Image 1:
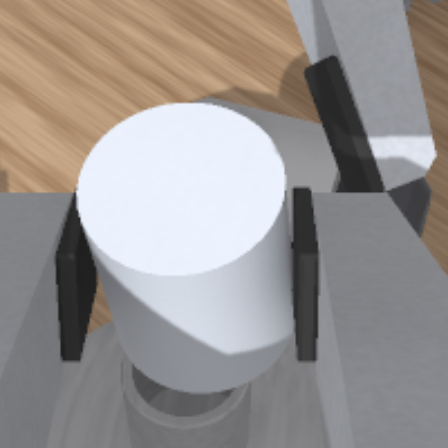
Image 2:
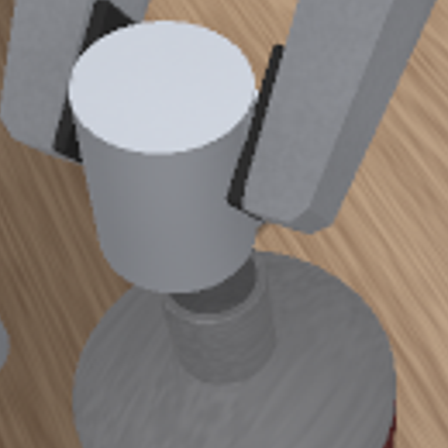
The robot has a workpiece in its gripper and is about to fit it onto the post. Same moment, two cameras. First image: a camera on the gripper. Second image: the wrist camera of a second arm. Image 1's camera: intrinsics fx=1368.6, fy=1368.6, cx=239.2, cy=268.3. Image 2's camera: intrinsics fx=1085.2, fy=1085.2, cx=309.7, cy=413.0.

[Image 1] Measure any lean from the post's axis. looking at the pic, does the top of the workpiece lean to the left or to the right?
left

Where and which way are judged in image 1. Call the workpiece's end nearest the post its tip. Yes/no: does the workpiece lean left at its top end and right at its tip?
yes

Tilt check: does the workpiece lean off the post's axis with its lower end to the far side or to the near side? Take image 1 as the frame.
Far side

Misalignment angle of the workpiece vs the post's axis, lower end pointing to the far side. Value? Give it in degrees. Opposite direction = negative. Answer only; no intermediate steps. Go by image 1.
+1.8

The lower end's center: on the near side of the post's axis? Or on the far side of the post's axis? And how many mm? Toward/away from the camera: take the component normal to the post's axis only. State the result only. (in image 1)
Far side, 1 mm

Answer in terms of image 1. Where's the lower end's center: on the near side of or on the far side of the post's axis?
Far side

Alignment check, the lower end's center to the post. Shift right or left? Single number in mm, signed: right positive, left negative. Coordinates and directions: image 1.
-2
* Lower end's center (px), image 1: (206, 312)
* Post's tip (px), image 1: (185, 368)
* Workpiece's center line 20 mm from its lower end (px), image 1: (183, 197)
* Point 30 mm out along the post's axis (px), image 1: (173, 194)
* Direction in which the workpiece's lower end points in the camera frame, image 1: [0.08, 0.52, 0.85]
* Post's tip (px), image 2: (211, 276)
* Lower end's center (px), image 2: (178, 231)
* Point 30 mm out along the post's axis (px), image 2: (170, 86)
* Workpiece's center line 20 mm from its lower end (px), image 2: (163, 98)
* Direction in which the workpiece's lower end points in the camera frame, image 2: [-0.04, 0.50, 0.87]
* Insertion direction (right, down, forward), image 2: [0.05, 0.50, 0.87]
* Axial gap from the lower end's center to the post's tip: 9 mm
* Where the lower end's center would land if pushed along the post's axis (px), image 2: (189, 279)
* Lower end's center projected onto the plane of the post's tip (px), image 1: (208, 357)

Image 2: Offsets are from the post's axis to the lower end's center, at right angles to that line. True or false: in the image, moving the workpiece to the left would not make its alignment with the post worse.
False
